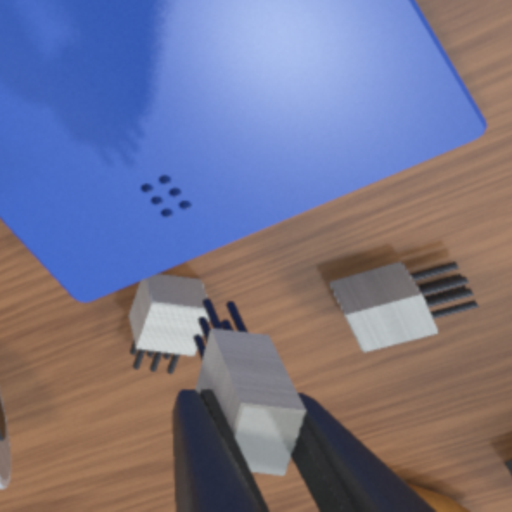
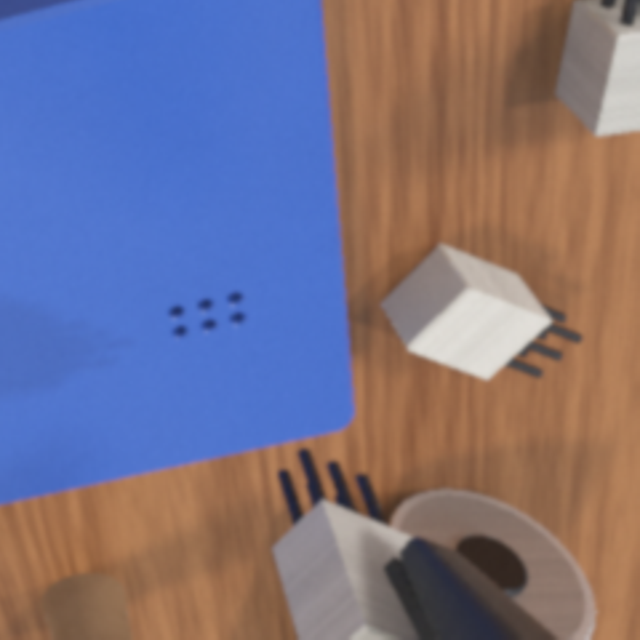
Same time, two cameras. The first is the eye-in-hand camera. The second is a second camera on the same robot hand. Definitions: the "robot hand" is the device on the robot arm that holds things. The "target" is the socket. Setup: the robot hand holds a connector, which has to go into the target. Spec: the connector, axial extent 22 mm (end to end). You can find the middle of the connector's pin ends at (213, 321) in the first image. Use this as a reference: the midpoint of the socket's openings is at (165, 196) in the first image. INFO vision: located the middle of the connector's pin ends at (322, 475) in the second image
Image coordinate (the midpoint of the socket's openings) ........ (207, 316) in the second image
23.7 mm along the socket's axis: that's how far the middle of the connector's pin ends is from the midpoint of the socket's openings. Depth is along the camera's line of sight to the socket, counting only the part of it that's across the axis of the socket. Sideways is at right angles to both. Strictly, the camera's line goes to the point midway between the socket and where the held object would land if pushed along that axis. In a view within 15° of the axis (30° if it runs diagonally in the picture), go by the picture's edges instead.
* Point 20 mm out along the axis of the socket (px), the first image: (193, 285)
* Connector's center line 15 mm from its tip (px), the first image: (246, 399)
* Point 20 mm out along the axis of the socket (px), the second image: (268, 454)
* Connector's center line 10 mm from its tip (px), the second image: (352, 559)
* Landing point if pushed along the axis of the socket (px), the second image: (242, 307)
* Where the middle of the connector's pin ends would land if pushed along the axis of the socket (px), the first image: (178, 211)
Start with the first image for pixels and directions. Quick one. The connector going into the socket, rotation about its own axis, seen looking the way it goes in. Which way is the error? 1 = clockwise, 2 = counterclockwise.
1
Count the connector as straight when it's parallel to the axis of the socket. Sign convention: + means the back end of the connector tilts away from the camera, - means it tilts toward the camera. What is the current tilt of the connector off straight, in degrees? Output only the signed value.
-7
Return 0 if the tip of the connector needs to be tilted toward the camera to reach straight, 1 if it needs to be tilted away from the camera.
0
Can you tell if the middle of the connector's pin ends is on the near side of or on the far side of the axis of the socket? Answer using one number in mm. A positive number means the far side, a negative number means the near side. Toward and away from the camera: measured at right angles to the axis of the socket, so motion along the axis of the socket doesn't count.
4
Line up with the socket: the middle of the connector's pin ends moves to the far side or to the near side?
Near side
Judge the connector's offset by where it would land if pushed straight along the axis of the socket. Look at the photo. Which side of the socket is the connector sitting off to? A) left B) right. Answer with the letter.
B
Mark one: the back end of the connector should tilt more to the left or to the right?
left
